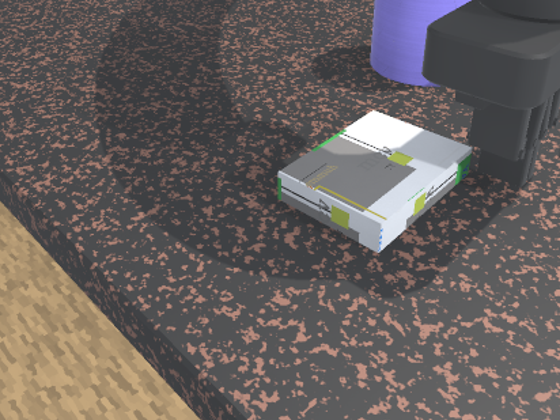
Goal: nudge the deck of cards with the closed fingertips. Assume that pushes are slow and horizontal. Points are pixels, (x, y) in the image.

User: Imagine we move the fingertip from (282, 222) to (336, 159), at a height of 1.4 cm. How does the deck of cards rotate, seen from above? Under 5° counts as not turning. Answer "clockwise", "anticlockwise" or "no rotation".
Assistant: clockwise
